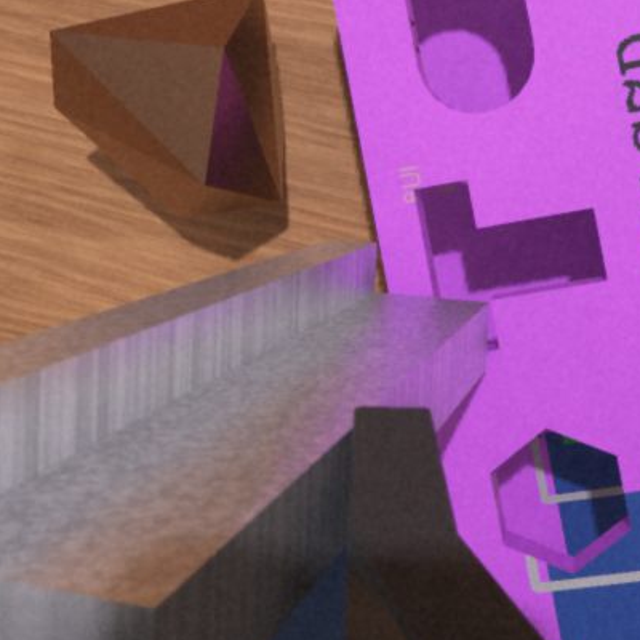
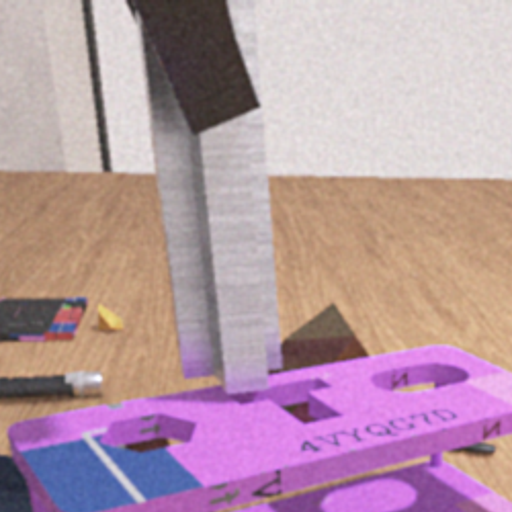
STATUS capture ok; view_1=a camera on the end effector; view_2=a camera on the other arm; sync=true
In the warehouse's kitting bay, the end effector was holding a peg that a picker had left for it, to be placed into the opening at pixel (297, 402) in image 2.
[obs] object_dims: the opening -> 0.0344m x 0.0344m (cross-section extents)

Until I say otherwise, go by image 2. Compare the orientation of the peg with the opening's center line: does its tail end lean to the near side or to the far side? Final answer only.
far side
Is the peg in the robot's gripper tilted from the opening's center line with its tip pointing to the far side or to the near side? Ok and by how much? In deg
near side, 5°
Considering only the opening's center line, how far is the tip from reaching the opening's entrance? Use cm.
0.20 cm
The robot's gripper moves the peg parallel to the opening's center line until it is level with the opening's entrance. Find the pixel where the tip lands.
[238, 384]
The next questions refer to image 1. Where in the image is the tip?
[405, 328]
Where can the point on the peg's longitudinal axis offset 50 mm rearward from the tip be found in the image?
[316, 393]
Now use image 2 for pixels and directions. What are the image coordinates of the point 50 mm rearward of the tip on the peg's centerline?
[222, 220]
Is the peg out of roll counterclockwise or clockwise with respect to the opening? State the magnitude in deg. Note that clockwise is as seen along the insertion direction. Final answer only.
clockwise, 14°
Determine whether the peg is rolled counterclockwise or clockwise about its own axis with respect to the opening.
clockwise
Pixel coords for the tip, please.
[238, 378]
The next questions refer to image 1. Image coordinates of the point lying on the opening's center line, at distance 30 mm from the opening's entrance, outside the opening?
[501, 279]
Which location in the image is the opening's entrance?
[513, 259]
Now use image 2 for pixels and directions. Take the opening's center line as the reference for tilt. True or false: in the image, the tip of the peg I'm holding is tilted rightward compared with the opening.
True
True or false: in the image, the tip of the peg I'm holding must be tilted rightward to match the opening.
False
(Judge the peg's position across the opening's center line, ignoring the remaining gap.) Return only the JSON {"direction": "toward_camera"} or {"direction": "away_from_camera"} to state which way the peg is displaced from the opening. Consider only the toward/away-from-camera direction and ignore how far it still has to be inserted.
{"direction": "away_from_camera"}
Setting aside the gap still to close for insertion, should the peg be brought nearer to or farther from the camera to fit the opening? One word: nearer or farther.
nearer
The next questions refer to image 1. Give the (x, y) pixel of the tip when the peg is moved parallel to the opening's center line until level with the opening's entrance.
[407, 326]
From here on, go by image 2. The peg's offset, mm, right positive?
-19.0 mm
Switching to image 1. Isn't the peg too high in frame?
No
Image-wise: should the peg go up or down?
Up
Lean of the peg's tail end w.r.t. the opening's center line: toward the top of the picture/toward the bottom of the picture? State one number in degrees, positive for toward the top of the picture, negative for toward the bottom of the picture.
-1
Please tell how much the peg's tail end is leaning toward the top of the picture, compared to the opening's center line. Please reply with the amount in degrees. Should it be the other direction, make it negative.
-1
